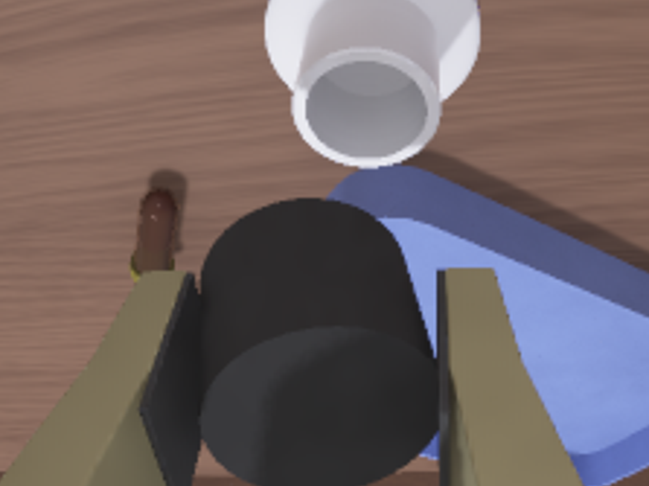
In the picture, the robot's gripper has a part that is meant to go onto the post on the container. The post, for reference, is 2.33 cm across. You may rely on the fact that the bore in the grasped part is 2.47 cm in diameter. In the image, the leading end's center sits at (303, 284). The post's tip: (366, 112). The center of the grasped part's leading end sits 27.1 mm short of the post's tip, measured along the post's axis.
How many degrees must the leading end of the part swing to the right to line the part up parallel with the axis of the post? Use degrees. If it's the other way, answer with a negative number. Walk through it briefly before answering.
Leading end at (303, 284)
20 mm back along its center line: (319, 386)
If it were straight, that would be at (290, 403)
The difference has a component of 27.2 px to the right
At about 8.02 px/mm, that's 27.2 / 8.02 = 3.4 mm
Its rear end leans asin(3.4 / 20) = 10° that way, so its leading end points to the left
Answer: 10
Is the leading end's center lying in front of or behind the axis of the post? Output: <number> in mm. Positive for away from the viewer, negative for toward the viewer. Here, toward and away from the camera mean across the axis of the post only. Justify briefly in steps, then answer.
Leading end at (303, 284), post at (366, 112)
Gap along the axis ≈ 27.1 mm
Pushed straight on, it lands at (319, 161)
Its miss has a component of 54.0 px away from the viewer
Scale that way ≈ 4.89 px/mm
Offset = 54.0 / 4.89 = 11.0 mm
Answer: 11.0
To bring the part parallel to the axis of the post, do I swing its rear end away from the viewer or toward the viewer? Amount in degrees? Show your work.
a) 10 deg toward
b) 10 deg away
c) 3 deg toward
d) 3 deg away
If it were straight, the part would be seen about 49° from end-on
It's seen about 39° from end-on
Its rear end leans 49 - 39 = 10° toward the viewer, so its leading end points away from the viewer
Answer: b
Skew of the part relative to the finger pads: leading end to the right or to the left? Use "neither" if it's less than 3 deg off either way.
Left
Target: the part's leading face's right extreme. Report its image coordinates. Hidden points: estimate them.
(405, 283)
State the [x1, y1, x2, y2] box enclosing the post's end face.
[295, 52, 437, 166]
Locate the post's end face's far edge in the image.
(359, 166)
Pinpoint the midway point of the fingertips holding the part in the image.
(319, 326)
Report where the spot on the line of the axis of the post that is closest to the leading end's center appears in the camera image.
(357, 234)
